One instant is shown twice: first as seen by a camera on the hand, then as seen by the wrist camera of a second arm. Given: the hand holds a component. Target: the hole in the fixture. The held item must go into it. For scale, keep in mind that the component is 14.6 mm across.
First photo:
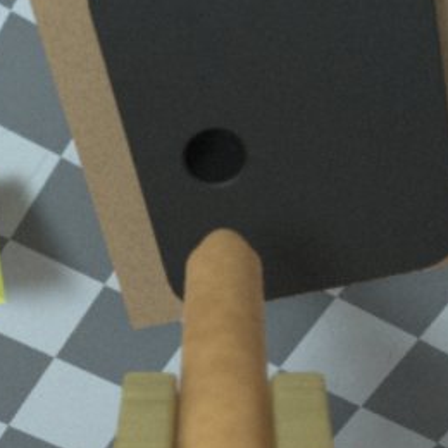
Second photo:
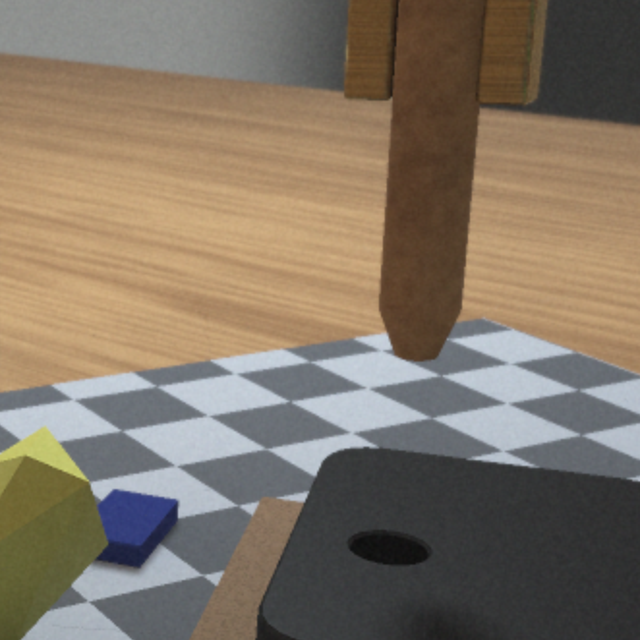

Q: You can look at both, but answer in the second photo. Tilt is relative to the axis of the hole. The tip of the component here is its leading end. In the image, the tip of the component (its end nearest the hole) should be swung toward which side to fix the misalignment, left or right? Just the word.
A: left
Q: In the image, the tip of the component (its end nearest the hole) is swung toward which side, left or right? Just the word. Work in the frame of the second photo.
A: right
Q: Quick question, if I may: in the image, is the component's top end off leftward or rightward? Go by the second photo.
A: It is off 2° leftward.
